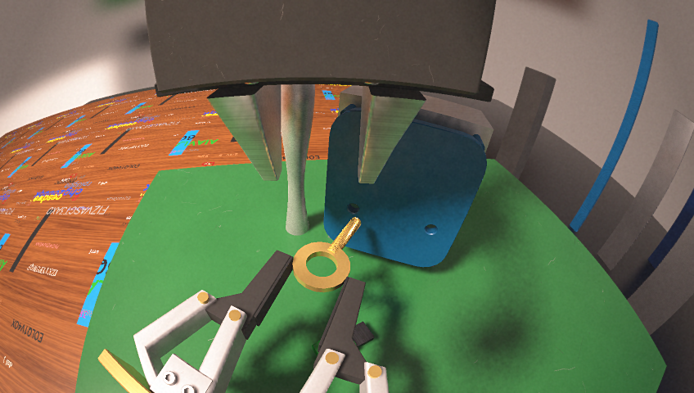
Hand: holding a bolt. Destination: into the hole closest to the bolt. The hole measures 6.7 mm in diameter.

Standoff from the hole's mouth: 11.3 mm
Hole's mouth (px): [353, 208]
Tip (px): [356, 221]
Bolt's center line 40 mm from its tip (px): [316, 272]
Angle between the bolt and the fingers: 10°
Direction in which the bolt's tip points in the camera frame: [0.46, -0.49, 0.73]
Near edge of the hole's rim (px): [354, 204]
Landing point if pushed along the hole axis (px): [361, 209]
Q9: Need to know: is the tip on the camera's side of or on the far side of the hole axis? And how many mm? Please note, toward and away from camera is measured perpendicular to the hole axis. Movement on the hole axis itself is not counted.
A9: Camera's side, 2.3 mm
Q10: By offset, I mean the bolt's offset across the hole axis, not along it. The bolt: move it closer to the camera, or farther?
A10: Farther
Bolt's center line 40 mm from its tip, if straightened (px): [331, 278]
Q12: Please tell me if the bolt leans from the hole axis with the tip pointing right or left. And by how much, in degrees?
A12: Right, 10°
